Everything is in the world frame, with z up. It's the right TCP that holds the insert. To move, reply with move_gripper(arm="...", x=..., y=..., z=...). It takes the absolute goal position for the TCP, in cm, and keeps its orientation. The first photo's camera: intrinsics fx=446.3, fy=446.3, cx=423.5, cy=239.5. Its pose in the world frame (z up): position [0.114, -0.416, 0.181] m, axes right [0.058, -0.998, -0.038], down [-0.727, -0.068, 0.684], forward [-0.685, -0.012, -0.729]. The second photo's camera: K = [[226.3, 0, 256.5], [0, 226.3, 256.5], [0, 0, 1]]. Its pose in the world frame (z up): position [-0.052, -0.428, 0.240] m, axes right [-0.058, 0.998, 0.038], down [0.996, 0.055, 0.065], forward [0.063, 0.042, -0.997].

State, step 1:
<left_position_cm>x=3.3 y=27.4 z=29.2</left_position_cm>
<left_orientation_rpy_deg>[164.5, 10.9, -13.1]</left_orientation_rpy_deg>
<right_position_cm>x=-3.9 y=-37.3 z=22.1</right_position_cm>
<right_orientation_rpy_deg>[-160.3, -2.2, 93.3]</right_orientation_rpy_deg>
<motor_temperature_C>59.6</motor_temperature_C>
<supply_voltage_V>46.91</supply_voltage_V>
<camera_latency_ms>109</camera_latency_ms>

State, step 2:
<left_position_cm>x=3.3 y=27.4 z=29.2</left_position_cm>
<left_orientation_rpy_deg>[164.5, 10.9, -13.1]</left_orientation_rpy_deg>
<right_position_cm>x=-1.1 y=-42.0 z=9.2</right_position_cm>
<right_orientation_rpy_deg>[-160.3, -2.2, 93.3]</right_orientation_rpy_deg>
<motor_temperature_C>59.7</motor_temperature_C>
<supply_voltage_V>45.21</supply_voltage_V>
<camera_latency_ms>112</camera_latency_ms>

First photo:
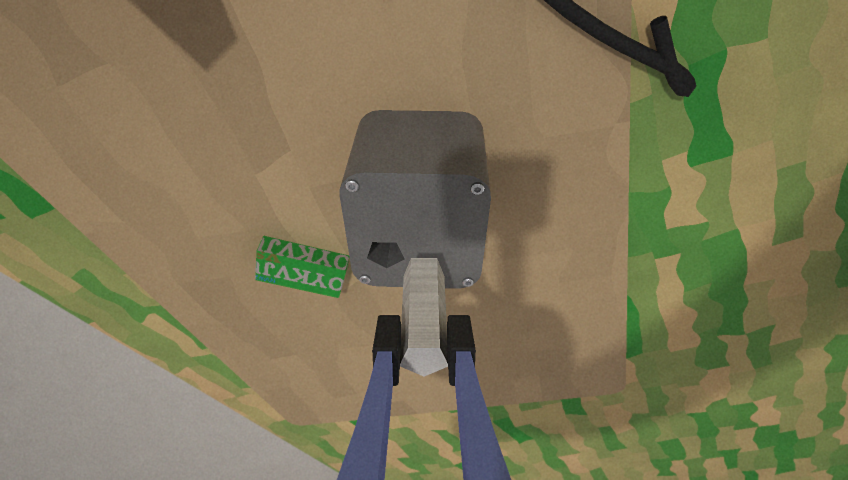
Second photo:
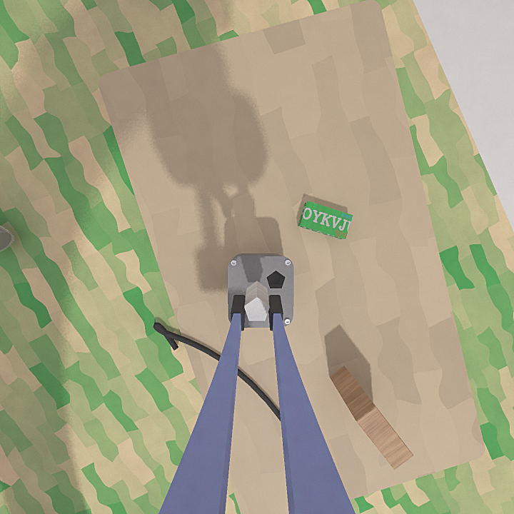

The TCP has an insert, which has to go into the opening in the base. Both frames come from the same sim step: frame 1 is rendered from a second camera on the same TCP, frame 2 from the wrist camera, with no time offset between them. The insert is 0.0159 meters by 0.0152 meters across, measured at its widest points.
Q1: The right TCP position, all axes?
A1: x=-1.1 y=-42.0 z=9.2

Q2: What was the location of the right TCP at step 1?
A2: x=-3.9 y=-37.3 z=22.1

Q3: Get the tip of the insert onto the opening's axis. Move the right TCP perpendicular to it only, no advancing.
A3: move_gripper(arm="right", x=-1.8, y=-40.4, z=9.2)

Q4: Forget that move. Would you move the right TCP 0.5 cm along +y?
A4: move_gripper(arm="right", x=-1.1, y=-41.5, z=9.2)
